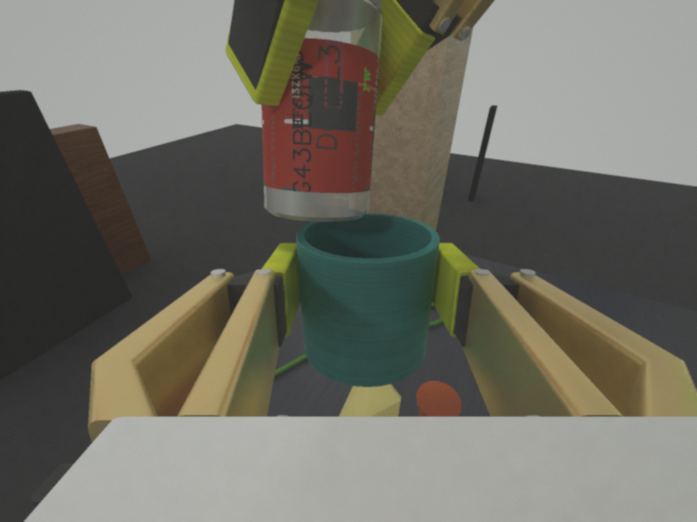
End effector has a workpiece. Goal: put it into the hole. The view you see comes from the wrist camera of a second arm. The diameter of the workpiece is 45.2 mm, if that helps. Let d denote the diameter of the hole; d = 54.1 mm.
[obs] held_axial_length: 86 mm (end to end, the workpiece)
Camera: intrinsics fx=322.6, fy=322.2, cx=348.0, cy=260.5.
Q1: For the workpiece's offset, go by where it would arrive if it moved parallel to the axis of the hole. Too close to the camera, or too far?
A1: Too far.

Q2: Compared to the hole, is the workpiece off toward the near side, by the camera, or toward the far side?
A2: Toward the far side, 8 mm.

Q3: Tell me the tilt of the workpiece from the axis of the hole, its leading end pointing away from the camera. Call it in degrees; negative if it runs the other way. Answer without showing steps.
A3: -6

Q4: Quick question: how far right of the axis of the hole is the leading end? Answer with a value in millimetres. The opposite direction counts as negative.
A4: -22

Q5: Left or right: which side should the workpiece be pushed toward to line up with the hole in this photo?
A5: right

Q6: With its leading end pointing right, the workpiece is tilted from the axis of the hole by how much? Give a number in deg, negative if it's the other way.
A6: -3

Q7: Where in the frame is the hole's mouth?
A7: (367,232)

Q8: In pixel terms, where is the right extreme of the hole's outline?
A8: (429,232)

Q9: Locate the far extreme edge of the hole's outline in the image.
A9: (363,214)

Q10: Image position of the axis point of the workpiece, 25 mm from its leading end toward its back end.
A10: (318,152)

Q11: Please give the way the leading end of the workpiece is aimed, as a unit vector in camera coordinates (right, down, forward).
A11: [-0.05, 0.95, 0.32]

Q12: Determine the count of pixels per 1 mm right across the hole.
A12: 2.3

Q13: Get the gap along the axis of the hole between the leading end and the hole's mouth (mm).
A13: 7

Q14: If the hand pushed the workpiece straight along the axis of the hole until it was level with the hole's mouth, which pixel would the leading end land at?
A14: (317,226)

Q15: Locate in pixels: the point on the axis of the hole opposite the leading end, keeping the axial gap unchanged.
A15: (367,217)
